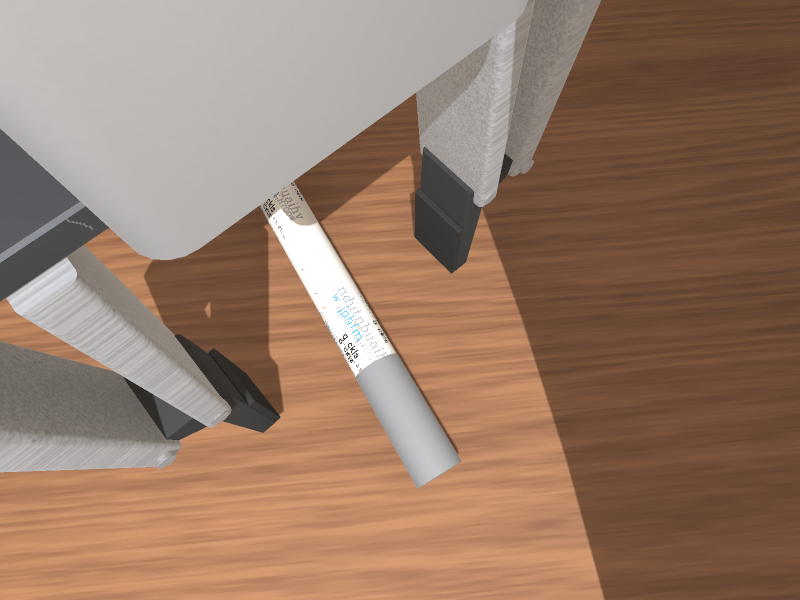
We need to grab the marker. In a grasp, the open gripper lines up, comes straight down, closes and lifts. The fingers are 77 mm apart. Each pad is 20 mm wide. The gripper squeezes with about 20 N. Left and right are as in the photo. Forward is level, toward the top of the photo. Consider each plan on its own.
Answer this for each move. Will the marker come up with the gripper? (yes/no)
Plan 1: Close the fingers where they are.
yes
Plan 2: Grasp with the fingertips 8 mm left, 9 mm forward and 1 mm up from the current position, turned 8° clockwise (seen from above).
yes
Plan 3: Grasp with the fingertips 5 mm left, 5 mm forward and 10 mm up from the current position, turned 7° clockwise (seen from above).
no
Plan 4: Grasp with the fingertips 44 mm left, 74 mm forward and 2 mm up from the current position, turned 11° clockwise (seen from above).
yes
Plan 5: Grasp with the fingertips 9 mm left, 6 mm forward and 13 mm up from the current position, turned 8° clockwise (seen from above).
no
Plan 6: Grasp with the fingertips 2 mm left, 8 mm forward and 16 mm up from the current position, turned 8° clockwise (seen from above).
no
